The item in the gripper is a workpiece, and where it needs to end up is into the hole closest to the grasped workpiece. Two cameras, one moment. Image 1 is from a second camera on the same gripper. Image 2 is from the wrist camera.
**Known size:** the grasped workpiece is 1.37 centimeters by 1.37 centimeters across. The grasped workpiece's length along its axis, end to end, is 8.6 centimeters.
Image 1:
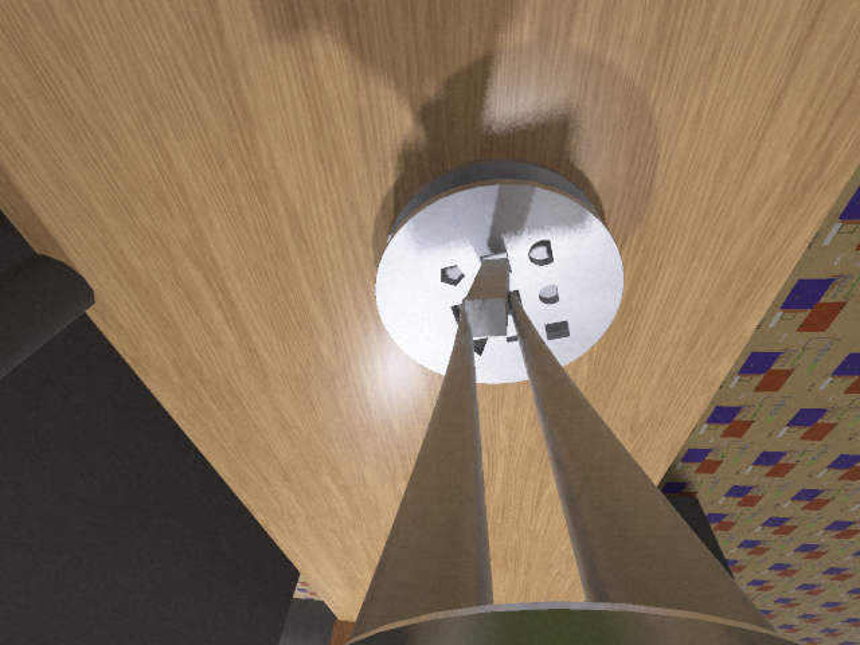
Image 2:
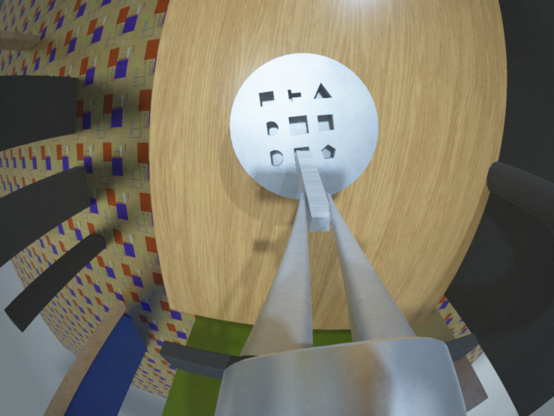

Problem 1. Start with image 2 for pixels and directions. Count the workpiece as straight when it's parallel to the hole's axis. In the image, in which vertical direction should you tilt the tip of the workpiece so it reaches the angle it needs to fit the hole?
Down
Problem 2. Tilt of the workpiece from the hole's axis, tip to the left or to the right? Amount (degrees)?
left, 3°
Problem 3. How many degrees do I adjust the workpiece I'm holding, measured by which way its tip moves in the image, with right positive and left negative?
3°
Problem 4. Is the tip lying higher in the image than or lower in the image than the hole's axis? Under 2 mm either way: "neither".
neither
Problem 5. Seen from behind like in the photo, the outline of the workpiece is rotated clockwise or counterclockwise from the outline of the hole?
clockwise
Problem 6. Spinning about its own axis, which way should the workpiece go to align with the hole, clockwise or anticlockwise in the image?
It should go anticlockwise.
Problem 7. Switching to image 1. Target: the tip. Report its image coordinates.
(496, 270)
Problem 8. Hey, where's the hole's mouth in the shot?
(496, 264)
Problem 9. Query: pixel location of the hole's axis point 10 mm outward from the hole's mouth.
(496, 274)
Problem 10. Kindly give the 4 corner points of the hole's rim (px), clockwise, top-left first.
(481, 257), (505, 251), (510, 271), (487, 277)
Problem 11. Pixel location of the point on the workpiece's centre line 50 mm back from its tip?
(491, 292)
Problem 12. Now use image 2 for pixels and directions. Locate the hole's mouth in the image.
(302, 154)
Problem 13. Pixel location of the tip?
(302, 157)
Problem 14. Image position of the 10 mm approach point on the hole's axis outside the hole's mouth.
(303, 156)
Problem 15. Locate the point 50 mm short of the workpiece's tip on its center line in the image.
(311, 189)
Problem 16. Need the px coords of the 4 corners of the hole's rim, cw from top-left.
(294, 148), (308, 147), (310, 161), (296, 162)
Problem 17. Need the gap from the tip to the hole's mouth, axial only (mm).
8.1 mm
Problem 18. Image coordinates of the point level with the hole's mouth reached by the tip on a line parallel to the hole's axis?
(302, 155)
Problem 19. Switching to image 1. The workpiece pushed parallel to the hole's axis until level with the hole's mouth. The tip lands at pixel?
(496, 263)
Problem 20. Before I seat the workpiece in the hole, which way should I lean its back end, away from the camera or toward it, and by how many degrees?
Away from the camera, by 22 degrees.
